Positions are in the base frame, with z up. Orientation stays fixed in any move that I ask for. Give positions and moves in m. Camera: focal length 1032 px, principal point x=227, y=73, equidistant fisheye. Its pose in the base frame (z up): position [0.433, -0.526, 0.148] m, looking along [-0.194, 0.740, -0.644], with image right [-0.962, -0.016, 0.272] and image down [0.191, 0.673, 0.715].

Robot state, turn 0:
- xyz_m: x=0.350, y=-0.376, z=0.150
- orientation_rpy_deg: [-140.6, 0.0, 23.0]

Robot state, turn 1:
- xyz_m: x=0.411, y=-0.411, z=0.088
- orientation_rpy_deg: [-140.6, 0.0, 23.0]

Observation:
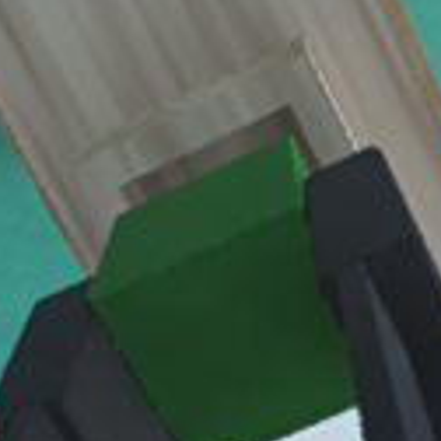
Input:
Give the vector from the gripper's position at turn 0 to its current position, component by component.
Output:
x=0.061, y=-0.035, z=-0.062
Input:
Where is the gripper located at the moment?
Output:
x=0.411, y=-0.411, z=0.088
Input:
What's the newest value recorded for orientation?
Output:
[-140.6, 0.0, 23.0]
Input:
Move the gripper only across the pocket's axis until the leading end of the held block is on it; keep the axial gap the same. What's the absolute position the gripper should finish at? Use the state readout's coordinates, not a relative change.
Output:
x=0.411, y=-0.411, z=0.088
